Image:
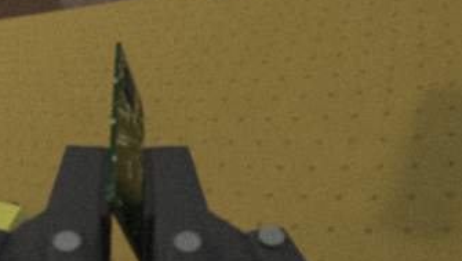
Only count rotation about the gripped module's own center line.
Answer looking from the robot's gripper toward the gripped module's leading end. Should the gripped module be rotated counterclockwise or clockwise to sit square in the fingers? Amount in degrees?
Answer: 17.4° clockwise
